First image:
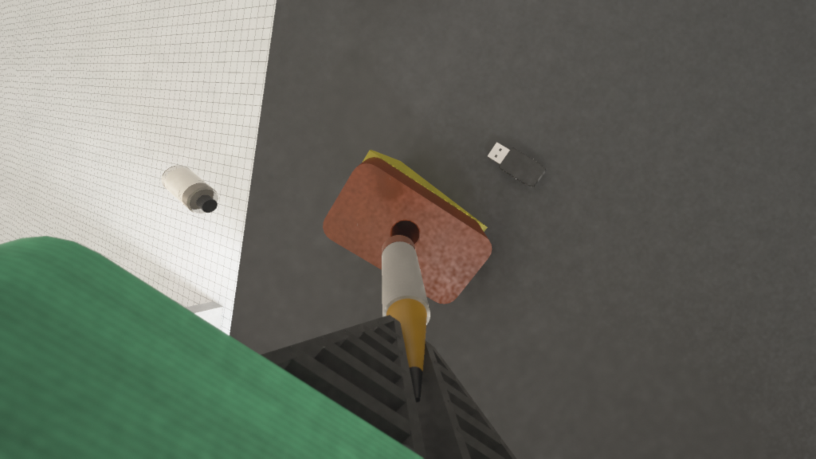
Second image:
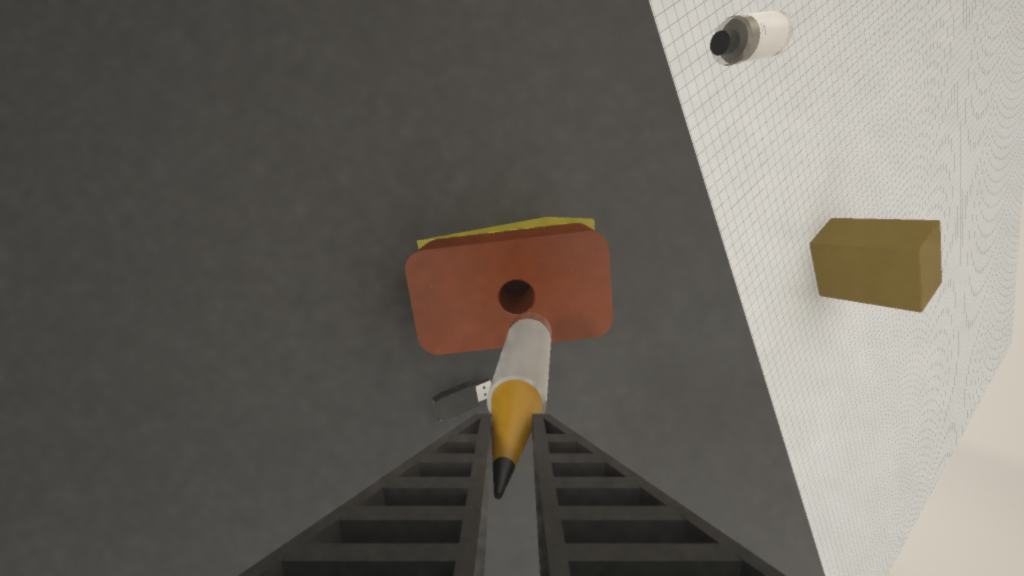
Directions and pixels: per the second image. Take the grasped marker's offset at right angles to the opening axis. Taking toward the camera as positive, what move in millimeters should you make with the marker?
3 mm

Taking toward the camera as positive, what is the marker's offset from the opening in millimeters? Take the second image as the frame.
-3 mm

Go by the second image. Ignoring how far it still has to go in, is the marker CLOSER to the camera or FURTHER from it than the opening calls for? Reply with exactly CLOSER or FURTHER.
FURTHER

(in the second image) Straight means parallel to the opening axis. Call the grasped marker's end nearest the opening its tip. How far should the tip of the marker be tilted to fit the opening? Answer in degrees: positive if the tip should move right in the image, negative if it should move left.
-6.8°

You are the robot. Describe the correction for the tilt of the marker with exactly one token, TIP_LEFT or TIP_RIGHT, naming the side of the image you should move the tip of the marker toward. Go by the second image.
TIP_LEFT

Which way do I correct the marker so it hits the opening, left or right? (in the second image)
left

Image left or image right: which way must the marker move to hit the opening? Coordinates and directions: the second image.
Image left

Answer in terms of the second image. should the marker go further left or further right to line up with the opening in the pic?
further left
